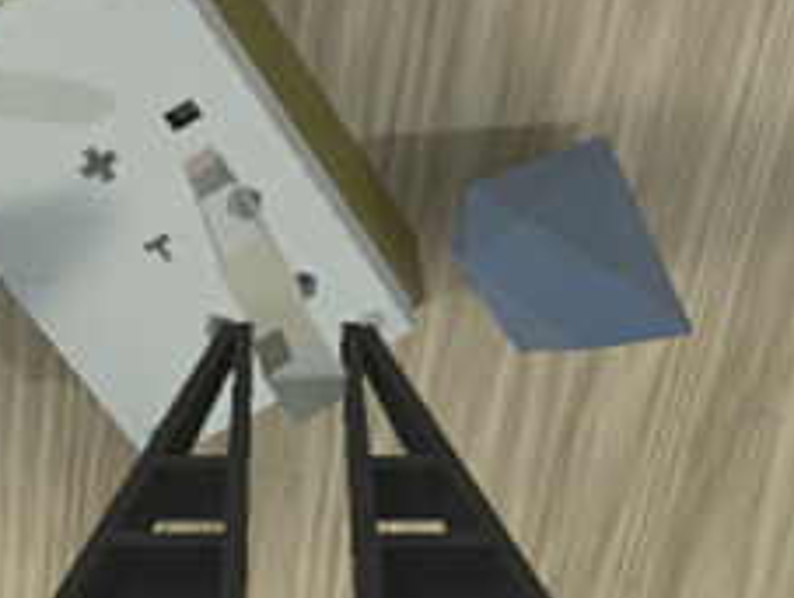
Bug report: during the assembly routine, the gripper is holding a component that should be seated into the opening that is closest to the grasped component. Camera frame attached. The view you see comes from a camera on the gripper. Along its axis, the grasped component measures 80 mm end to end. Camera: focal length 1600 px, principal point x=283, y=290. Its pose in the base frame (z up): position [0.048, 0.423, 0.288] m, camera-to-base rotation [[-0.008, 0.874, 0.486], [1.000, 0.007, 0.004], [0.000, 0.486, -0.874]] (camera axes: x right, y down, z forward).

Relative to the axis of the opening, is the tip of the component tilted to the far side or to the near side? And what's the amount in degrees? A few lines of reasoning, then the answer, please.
Tip at x=202, y=162
50 mm back along its center line: x=260, y=281
If it were straight, that would be at x=184, y=327
The difference has a component of 50.0 px to the near side
At about 6.95 px/mm, that's 50.0 / 6.95 = 7.2 mm
Its back end leans asin(7.2 / 50) = 8° that way, so its tip points to the far side
So: Far side, 8 deg

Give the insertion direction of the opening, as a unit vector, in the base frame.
[0.00, 0.00, -1.00]

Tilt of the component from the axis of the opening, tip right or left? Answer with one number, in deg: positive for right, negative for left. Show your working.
Tip at x=202, y=162
50 mm back along its center line: x=260, y=281
If it were straight, that would be at x=184, y=327
The difference has a component of 69.1 px right
At about 7.99 px/mm, that's 69.1 / 7.99 = 8.6 mm
Its back end leans asin(8.6 / 50) = 10° that way, so its tip points left
So: -10

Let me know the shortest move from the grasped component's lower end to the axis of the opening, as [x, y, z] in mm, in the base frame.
[2.5, -4.4, 0.0]

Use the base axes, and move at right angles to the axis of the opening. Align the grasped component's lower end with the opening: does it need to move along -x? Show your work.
Move right ≈ -4.0 mm, along [0.13, 0.99, 0.00]
Move to the far side ≈ 3.1 mm, along [0.99, -0.13, 0.00]
x: -4.0 × 0.13 + 3.1 × 0.99 = 2.5 mm
So: No

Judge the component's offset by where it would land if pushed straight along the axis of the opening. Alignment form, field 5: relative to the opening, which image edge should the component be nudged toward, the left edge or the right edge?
Left edge

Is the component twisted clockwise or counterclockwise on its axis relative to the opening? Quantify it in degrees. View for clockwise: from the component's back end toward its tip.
Clockwise, 1 deg

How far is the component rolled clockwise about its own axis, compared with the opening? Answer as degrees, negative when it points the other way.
+1

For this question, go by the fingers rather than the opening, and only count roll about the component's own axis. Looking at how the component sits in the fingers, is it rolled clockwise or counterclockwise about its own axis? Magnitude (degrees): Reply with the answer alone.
Counterclockwise, 31 deg

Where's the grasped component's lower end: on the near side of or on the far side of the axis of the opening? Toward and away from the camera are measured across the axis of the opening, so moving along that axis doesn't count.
Near side

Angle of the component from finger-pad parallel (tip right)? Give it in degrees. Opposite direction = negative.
-11

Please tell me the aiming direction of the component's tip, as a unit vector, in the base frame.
[0.12, -0.19, -0.97]
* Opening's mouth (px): x=182, y=115
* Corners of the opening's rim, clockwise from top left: x=161, y=114, x=190, y=97, x=204, y=116, x=174, y=133
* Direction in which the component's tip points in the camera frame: [-0.19, -0.37, 0.91]
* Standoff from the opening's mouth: 24.4 mm
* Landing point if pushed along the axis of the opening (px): x=208, y=101
